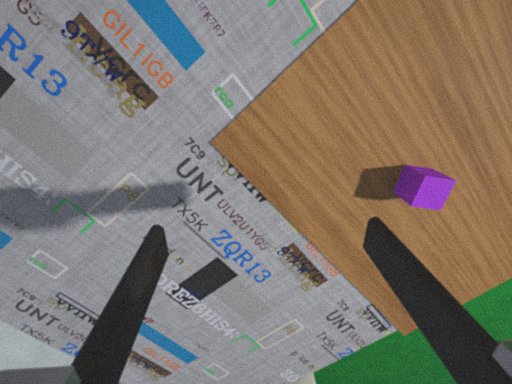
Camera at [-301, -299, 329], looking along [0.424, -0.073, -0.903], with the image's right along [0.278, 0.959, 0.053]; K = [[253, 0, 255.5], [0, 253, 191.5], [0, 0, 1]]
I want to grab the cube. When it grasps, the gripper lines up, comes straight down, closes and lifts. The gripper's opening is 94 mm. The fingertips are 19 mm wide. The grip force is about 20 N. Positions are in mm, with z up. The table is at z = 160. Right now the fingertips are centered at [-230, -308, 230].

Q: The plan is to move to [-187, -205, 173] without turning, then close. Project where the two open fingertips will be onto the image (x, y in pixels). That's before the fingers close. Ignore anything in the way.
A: [349, 202] and [476, 198]

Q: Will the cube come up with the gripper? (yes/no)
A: yes
